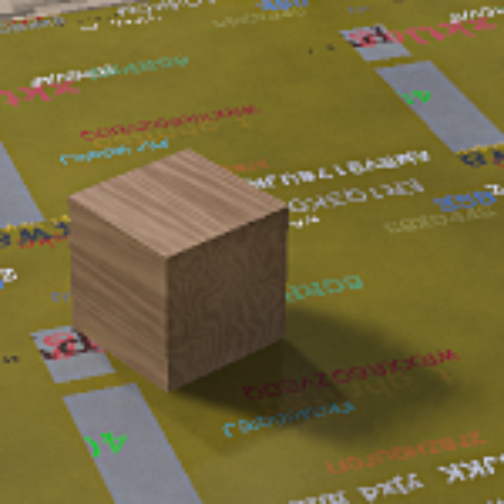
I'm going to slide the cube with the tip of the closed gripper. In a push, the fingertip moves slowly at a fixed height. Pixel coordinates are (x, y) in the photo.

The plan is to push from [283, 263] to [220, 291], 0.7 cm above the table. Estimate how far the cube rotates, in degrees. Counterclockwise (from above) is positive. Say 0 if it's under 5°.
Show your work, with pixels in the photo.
In the photo, it goes mostly left.
The center of mass is at [177, 267]. Projected to the push's height, it's at [177, 309].
The push's line passes through the center of mass.
Pushing left, through the center of mass, slides it with almost no turn.
Answer: 0
